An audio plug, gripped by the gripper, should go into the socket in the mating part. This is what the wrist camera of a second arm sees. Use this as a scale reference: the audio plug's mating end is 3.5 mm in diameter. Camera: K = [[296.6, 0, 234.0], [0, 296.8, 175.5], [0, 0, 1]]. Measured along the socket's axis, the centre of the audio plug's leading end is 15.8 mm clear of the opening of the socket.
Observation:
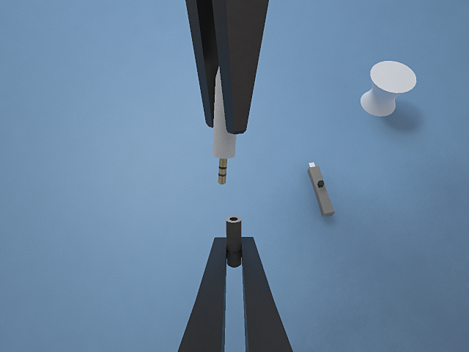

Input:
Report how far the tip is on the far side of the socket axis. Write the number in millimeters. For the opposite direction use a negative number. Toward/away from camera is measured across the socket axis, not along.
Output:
4.8
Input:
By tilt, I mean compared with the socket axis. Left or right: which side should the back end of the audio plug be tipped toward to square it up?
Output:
Left
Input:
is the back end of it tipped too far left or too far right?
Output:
right
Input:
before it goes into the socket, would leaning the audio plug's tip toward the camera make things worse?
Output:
no
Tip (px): [221, 183]
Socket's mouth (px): [233, 219]
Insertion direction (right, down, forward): [0.01, 0.96, 0.29]
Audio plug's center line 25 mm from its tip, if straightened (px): [220, 128]
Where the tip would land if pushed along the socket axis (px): [222, 214]
